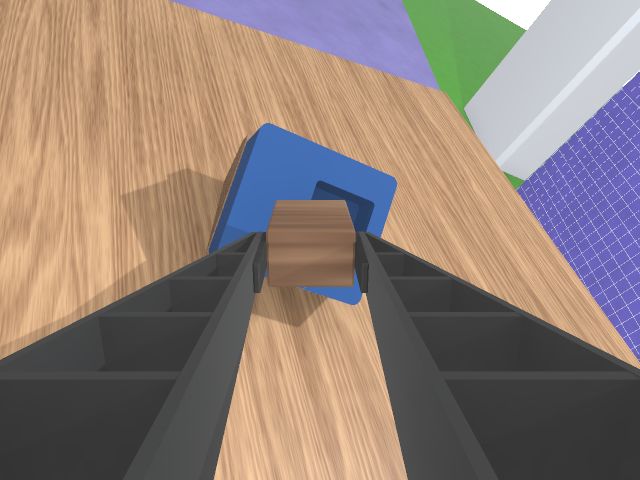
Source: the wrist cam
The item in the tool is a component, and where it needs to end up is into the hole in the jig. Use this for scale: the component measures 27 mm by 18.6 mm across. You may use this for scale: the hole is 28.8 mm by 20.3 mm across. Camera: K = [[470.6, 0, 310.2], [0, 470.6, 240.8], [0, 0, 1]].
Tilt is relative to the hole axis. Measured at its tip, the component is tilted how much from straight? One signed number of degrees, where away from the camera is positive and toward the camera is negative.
+20°
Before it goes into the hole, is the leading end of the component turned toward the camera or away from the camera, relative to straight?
away
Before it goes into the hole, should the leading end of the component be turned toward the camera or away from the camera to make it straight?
toward
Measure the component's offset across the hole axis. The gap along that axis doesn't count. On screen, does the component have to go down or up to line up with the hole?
Up
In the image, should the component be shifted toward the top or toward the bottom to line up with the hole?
Toward the top
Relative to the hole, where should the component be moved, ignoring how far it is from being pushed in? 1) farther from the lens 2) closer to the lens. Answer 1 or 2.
1
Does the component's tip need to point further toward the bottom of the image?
Yes
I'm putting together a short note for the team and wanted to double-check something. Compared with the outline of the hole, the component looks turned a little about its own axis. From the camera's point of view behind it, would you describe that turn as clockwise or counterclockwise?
Counterclockwise
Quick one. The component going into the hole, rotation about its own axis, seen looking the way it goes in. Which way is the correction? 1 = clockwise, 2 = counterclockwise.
1
